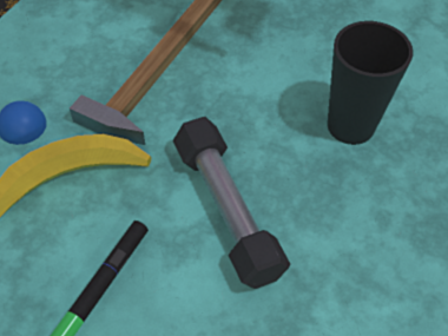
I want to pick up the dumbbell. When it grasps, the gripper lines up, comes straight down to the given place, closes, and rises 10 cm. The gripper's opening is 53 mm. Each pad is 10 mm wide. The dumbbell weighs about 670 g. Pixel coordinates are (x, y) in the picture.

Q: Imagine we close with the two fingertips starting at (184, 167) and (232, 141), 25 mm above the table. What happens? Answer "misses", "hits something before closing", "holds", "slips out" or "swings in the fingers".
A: slips out
